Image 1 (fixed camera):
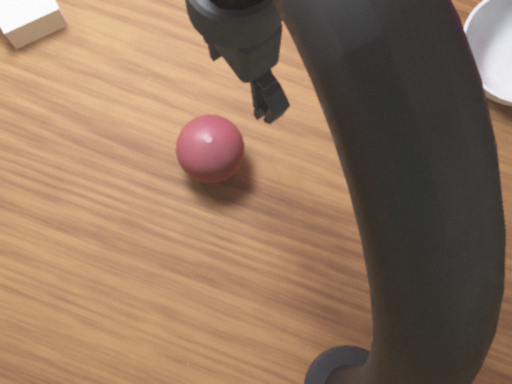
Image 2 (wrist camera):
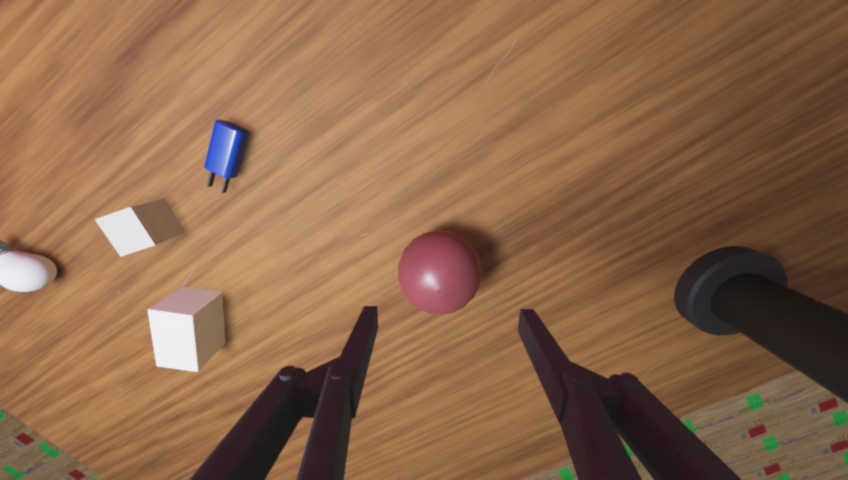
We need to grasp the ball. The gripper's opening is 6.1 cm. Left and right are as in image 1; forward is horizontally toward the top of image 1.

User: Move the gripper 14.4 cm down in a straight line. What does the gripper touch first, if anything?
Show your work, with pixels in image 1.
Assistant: Path of the gripper's tip: [238, 84] to [239, 130]
Height above the table: 16.6 cm to 2.2 cm
Nothing is in the way.
Answer: Nothing
